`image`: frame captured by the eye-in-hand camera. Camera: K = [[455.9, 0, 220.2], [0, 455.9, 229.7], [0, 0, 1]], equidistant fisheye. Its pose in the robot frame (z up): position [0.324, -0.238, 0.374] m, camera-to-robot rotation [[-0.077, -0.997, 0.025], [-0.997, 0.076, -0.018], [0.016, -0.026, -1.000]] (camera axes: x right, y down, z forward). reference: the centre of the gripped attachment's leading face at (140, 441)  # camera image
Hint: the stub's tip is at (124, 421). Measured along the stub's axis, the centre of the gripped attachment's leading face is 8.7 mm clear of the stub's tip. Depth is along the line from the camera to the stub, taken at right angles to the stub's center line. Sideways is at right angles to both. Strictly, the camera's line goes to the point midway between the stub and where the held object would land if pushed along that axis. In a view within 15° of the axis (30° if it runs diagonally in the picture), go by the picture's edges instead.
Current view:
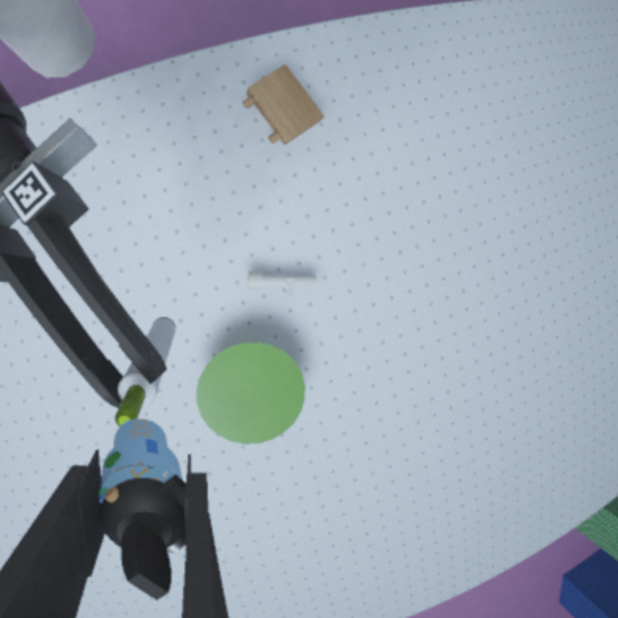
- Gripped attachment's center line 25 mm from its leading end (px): (142, 488)
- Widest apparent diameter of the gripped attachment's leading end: 53 px
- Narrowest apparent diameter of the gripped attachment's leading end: 45 px
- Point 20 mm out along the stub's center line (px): (111, 451)
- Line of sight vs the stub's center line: 26.2°
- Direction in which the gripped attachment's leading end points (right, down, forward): [-0.18, 0.00, 0.98]
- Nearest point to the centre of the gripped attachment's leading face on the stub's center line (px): (119, 433)
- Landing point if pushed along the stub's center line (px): (144, 428)
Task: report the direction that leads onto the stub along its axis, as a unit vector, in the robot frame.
[0.03, 0.01, -1.00]
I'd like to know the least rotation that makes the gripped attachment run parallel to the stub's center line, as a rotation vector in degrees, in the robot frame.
[-8, 1, 0]
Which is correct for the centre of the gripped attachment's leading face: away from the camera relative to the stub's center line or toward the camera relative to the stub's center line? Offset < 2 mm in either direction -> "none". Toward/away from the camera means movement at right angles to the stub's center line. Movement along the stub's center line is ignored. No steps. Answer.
none
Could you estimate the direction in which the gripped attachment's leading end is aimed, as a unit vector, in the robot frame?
[0.04, 0.16, -0.99]
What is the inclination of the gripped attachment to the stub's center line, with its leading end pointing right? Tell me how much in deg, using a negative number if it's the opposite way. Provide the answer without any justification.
-7.9
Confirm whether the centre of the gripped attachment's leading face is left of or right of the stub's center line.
Right
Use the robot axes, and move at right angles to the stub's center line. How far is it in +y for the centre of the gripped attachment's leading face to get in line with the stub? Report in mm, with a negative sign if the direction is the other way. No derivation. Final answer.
5.6
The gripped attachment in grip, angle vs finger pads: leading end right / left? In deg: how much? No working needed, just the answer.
8.4° left
